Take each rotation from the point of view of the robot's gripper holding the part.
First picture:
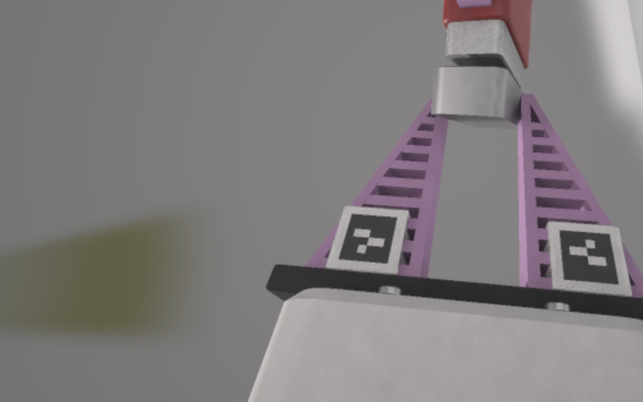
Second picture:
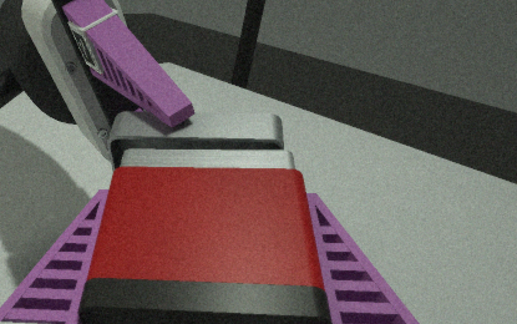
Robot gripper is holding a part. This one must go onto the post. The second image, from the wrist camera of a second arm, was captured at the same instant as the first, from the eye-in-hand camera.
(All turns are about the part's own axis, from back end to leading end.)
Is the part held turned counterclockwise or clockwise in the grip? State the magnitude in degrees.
Counterclockwise, 13°
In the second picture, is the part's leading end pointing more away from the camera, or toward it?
Toward
